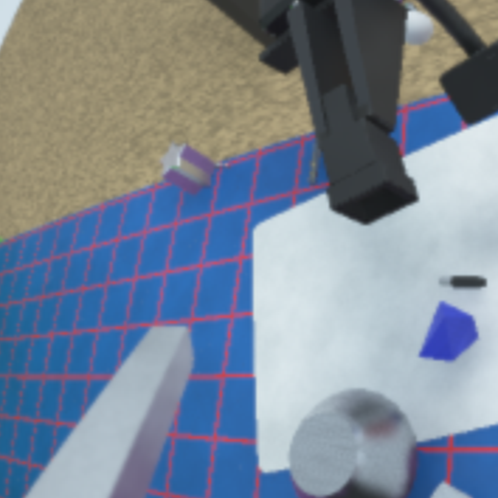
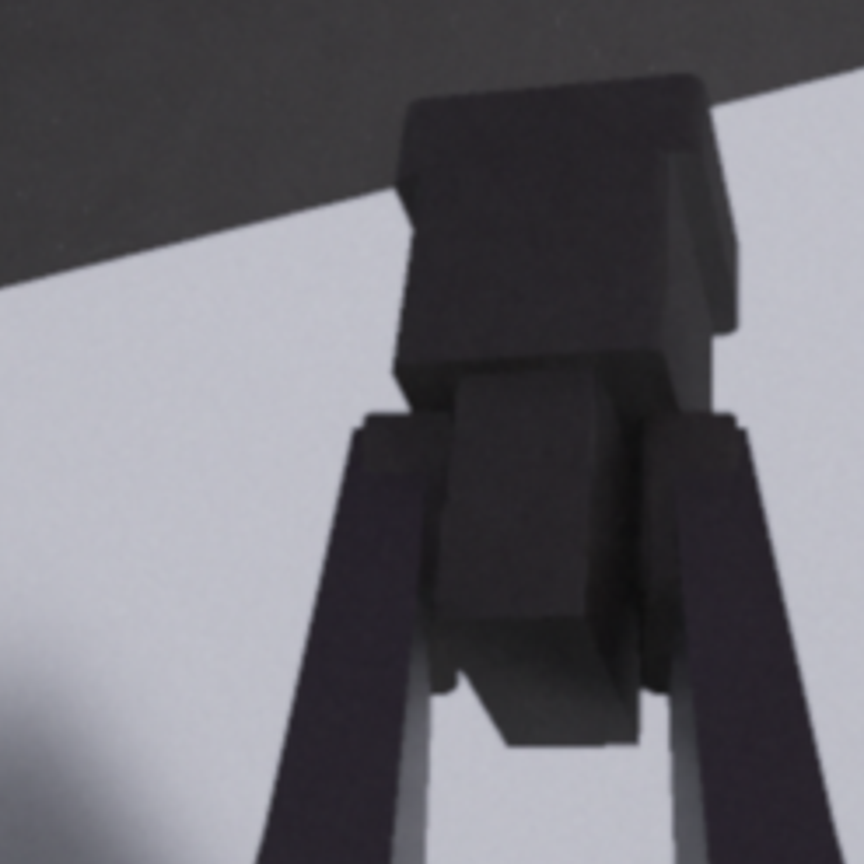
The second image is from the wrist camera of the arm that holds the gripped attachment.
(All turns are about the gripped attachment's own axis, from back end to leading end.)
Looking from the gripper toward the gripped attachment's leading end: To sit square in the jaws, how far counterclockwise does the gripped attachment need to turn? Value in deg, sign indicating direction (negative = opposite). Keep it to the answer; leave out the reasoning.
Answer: -12.2
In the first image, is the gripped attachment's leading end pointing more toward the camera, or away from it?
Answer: Toward
